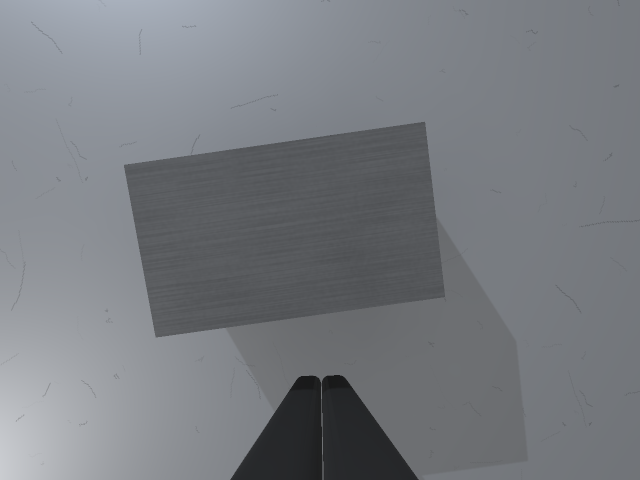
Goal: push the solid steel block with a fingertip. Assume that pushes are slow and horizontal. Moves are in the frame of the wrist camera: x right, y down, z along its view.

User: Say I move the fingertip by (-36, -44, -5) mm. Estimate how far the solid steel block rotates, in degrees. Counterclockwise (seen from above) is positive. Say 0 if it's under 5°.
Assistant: -40

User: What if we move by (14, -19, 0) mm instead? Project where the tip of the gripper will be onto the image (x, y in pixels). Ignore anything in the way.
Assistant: (371, 325)

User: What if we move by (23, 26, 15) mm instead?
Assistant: (396, 463)
